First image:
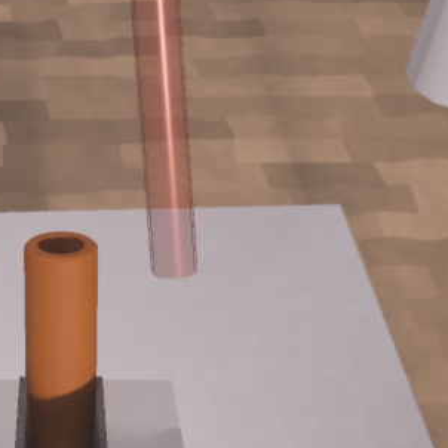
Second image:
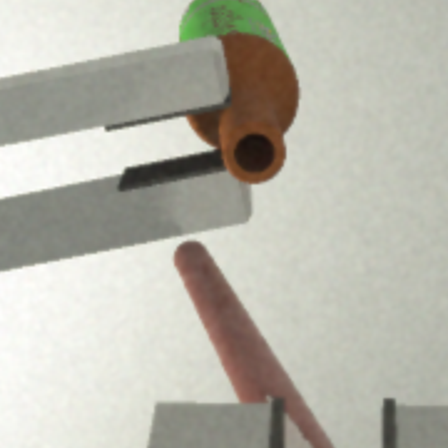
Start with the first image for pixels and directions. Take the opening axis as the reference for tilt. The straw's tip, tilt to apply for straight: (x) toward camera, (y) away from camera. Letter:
y

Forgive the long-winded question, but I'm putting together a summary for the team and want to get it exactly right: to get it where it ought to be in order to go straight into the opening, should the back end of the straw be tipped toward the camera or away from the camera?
Toward

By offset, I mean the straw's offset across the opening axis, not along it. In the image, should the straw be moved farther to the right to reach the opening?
No

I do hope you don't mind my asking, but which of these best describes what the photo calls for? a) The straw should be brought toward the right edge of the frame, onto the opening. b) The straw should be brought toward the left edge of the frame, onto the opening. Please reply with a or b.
b

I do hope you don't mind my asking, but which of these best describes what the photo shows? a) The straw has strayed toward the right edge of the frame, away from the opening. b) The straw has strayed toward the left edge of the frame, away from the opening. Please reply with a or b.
a

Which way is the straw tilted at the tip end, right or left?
Right

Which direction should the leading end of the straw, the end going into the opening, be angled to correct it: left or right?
left

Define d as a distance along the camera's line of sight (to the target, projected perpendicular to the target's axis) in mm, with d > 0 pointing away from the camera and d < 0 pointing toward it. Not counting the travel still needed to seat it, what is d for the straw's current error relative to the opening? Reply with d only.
-12

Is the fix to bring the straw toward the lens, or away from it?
Away from the lens, 12 mm.

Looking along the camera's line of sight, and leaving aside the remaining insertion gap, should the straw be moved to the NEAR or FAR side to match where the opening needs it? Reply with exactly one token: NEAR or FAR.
FAR
